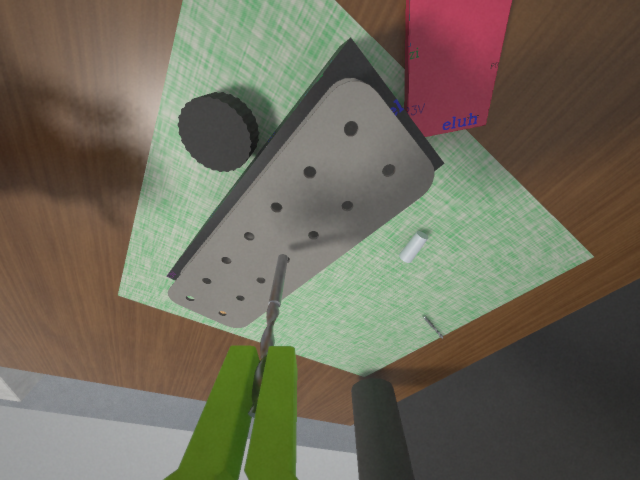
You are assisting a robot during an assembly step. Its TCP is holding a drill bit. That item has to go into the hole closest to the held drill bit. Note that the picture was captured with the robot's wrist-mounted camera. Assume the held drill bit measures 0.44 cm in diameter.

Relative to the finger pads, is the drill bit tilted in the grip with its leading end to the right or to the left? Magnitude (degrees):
Left, 2°
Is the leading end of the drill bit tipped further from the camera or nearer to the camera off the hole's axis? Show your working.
If it were straight, the drill bit would be seen about 43° from end-on
It's seen about 40° from end-on
Its rear end leans 43 - 40 = 3° nearer to the camera, so its leading end points further from the camera
So: Further
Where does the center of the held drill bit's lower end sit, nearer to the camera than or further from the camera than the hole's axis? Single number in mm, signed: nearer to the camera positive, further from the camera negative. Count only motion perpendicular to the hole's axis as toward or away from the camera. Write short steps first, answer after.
Leading end at (283, 257), hole at (285, 259)
Gap along the axis ≈ 5.7 mm
Pushed straight in, it lands at (284, 249)
Its miss has a component of 10.4 px nearer to the camera
Scale that way ≈ 1.55 px/mm
Offset = 10.4 / 1.55 = 6.7 mm
So: 6.7
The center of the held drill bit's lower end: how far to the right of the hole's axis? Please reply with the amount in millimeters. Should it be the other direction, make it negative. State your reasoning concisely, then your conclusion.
Leading end at (283, 257), hole at (285, 259)
Gap along the axis ≈ 5.7 mm
Pushed straight in, it lands at (284, 249)
Its miss has a component of 2.4 px to the left
Scale that way ≈ 2.11 px/mm
Offset = 2.4 / 2.11 = 1.1 mm
So: -1.1
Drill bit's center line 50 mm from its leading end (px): (261, 373)
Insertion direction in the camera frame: [0.01, -0.61, 0.79]
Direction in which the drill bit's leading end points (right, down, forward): [-0.01, -0.58, 0.82]
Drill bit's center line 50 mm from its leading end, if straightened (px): (258, 377)
